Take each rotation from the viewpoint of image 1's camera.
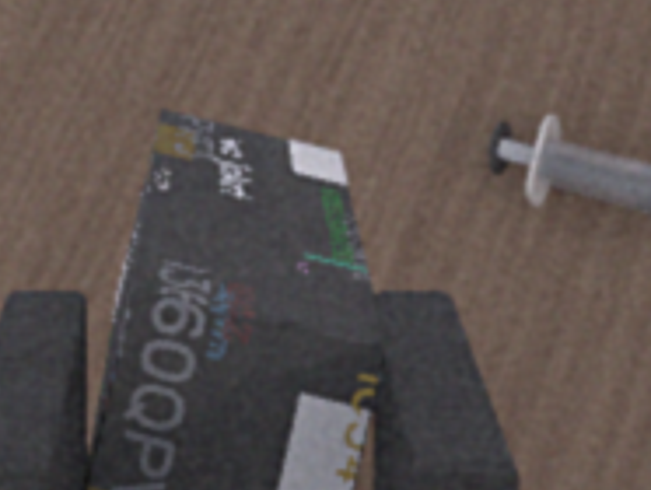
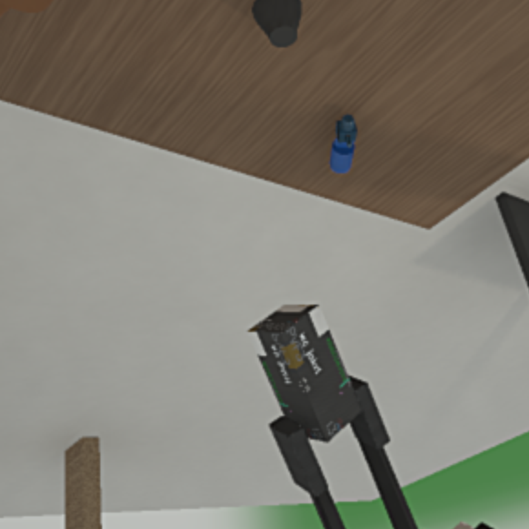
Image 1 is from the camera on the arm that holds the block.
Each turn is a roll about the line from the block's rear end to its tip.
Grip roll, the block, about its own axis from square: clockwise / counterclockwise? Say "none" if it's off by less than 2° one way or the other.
clockwise
